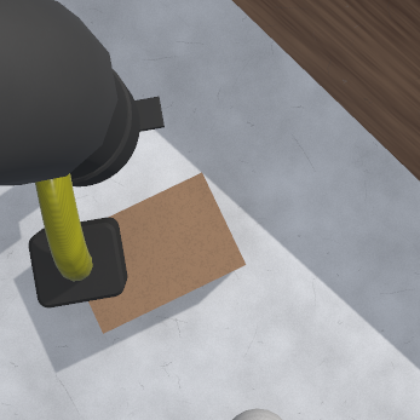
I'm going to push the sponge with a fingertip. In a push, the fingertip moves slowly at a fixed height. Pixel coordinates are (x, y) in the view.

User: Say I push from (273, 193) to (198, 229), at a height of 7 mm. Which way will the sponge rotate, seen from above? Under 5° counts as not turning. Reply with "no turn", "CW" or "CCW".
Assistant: no turn
